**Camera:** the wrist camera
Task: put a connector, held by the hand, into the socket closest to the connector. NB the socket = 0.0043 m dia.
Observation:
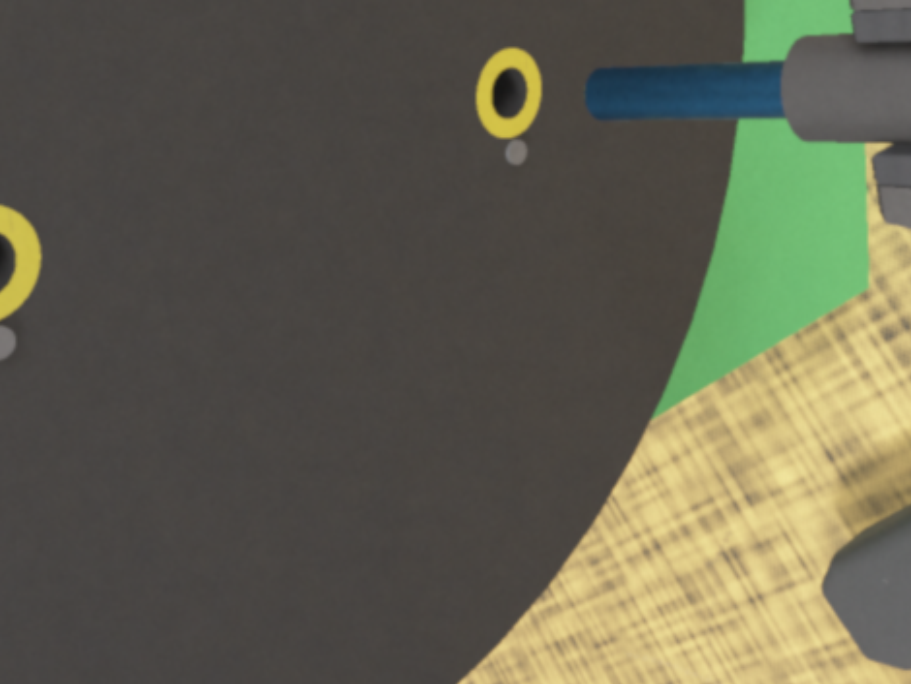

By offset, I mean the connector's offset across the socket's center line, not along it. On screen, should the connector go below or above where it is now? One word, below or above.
below
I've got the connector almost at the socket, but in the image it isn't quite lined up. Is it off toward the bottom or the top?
top
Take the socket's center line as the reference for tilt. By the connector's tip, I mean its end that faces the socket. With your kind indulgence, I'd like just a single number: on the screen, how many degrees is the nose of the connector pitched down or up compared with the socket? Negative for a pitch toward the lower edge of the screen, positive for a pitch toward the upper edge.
-8°
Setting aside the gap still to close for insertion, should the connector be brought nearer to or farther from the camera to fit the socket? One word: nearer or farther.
farther
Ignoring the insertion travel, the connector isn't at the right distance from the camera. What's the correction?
Move it farther from the camera.
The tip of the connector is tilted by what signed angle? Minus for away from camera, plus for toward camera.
+2°
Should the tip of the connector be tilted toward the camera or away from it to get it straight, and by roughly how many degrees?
Away from the camera, 2°
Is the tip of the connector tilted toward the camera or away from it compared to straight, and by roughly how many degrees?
Toward the camera, 2°
